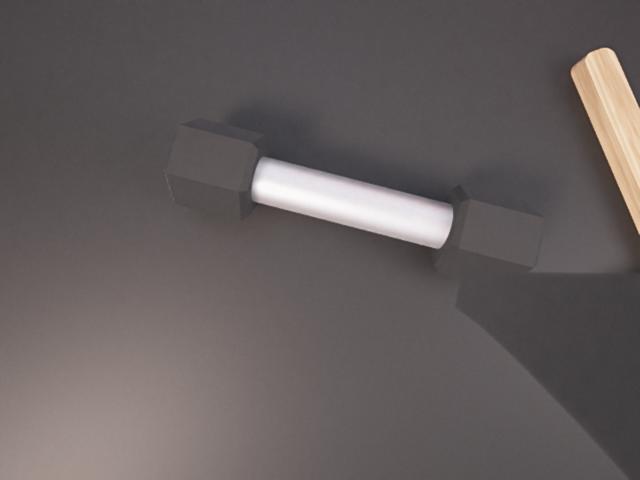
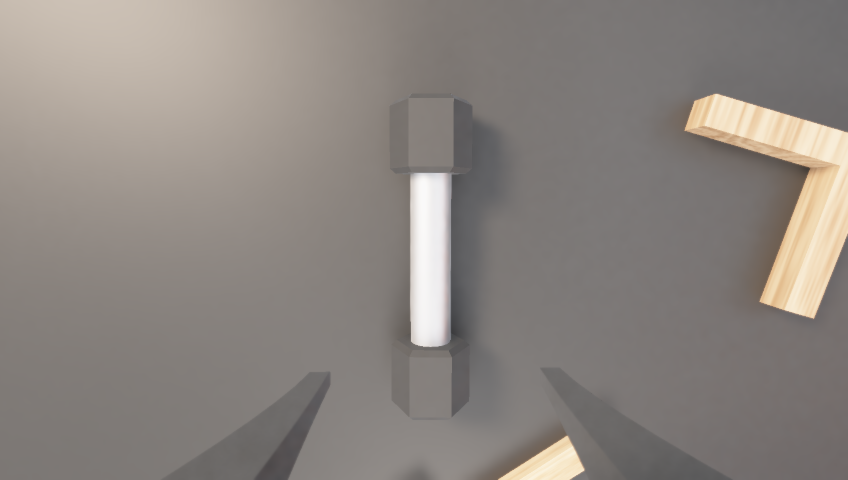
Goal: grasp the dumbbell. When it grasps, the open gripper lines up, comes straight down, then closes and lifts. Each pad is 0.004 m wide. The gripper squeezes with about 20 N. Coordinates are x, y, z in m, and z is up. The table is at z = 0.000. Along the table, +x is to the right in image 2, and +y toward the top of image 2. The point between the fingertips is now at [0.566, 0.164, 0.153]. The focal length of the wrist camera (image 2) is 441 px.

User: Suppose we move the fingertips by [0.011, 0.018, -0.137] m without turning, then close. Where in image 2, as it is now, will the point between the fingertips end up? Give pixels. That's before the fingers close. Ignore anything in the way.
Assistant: [449, 254]

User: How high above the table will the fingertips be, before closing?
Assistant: 0.016 m

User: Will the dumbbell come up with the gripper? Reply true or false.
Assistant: true
